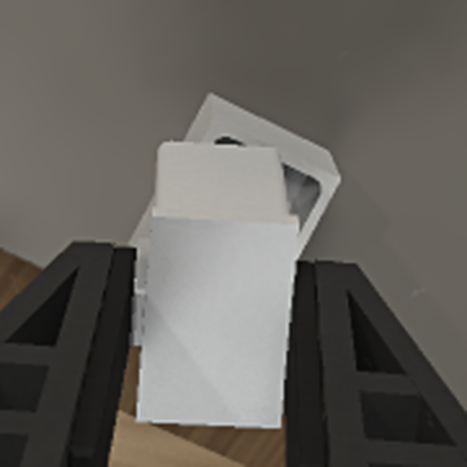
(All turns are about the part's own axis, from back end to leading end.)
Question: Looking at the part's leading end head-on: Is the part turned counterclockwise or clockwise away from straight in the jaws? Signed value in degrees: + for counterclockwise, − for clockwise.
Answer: 0.0
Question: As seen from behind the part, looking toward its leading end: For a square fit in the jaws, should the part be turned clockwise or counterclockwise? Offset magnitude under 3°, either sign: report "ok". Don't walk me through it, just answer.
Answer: ok
